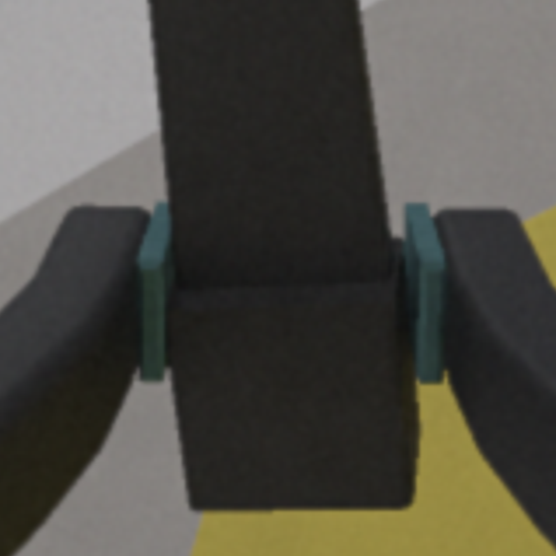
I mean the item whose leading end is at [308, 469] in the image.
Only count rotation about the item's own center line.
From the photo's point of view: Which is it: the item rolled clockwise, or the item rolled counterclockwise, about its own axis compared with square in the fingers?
clockwise
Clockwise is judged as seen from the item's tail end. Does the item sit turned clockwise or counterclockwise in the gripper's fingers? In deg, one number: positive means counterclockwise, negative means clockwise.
-8
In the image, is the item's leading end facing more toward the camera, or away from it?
away
